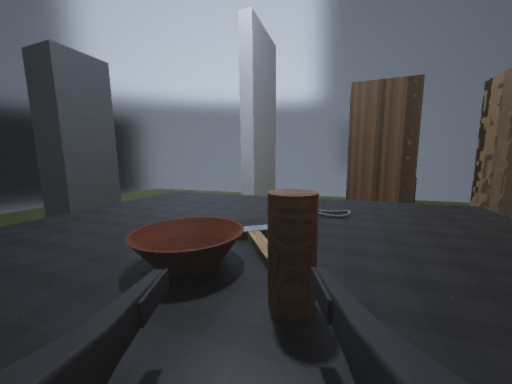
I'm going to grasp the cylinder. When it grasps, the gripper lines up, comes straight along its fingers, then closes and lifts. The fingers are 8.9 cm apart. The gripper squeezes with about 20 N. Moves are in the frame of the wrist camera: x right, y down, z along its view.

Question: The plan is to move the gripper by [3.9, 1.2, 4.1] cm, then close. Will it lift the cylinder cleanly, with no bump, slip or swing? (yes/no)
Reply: yes
